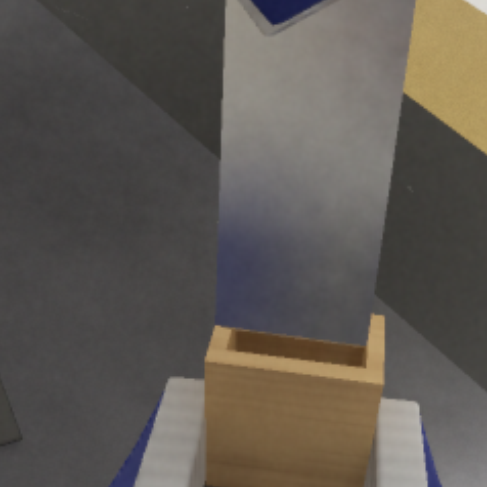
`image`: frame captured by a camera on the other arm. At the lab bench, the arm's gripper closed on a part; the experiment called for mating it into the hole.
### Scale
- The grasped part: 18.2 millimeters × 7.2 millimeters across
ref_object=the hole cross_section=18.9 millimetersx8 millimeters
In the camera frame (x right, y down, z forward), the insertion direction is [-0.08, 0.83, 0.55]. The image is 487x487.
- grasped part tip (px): (293, 325)
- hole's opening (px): (299, 337)
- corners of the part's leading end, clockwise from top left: (235, 306), (358, 323), (356, 346), (226, 328)
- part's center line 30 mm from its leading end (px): (314, 93)
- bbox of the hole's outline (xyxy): [225, 308, 368, 368]
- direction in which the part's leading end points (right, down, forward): [-0.09, 0.91, 0.41]
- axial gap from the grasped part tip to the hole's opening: 8.8 mm
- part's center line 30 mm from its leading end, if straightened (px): (313, 110)
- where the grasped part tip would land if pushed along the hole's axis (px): (289, 374)
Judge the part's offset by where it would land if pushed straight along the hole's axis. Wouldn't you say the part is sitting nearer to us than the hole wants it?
Yes
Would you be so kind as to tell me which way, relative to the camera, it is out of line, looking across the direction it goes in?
Toward the camera
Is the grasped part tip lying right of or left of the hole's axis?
left
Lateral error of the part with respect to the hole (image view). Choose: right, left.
Left
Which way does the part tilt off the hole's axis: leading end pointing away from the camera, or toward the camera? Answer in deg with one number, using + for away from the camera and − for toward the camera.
-8.9
